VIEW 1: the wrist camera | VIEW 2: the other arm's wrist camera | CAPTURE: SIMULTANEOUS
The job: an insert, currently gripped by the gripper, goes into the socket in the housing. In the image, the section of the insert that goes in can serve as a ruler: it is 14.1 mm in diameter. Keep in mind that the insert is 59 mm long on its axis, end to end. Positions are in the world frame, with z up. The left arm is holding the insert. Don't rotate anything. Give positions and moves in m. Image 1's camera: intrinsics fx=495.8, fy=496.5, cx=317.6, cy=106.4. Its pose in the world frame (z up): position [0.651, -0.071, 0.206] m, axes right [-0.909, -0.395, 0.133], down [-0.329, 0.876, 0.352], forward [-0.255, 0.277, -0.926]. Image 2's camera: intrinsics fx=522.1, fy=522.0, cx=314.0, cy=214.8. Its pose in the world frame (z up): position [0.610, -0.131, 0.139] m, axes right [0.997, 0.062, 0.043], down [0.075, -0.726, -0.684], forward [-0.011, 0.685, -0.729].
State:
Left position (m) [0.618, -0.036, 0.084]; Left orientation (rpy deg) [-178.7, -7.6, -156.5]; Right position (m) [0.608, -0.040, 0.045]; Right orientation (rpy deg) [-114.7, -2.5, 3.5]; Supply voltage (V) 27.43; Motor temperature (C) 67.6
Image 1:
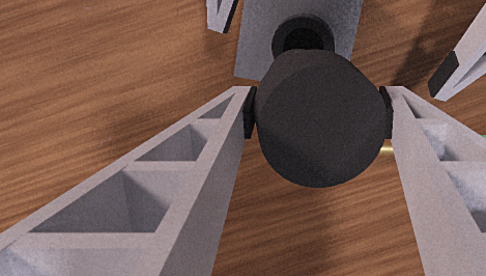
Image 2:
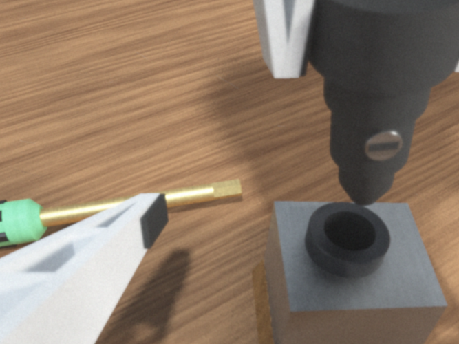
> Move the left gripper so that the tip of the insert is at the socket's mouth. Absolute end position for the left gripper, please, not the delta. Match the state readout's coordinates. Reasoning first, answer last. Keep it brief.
Now at [0.618, -0.036, 0.084]
Move by [-0.003, -0.006, -0.007]
x: 0.618 - 0.003 = 0.615
y: -0.036 - 0.006 = -0.042
z: 0.084 - 0.007 = 0.077
Answer: [0.615, -0.042, 0.077]
